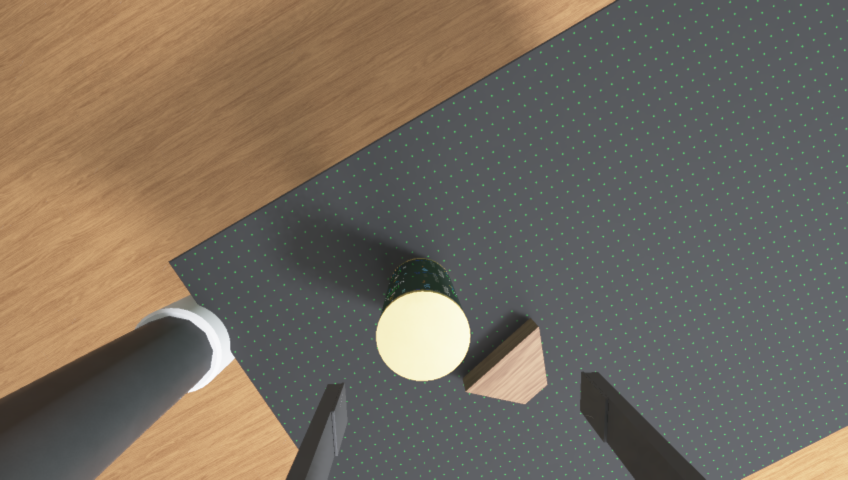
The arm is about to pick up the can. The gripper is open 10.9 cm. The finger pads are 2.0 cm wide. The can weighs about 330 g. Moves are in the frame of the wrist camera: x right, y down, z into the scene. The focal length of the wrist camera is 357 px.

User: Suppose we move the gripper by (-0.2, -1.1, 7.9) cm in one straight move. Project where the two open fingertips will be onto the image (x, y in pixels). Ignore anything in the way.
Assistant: (368, 332) and (527, 326)

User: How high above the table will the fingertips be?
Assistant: 12.8 cm

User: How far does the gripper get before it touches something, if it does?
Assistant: All the way

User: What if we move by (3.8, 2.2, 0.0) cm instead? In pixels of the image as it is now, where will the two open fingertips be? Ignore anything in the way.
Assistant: (429, 448) and (662, 437)

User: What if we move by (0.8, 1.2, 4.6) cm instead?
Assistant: (377, 387) and (560, 378)
